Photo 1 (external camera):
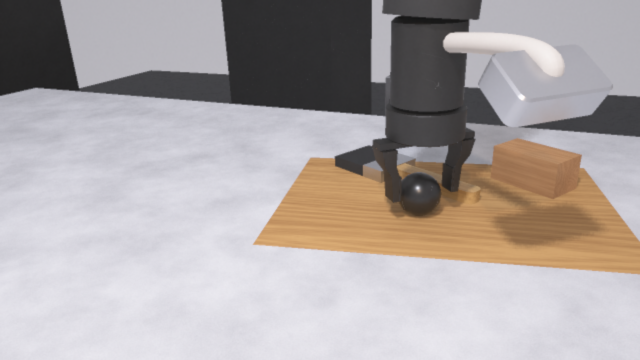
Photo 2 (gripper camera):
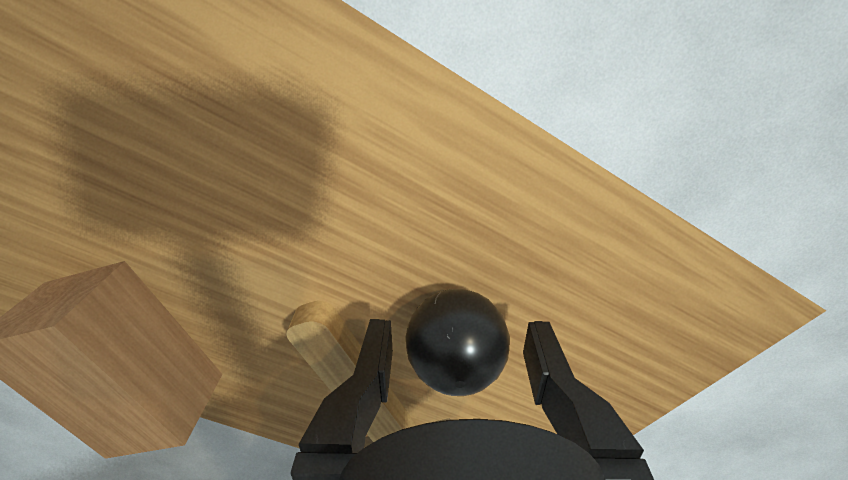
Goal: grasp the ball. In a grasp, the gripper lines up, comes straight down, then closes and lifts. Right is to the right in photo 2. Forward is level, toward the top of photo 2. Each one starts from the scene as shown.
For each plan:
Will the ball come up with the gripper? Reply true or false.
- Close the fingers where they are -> true
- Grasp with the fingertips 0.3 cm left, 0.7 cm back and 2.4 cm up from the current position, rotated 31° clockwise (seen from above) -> false
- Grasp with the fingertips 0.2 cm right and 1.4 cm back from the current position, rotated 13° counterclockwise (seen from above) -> true
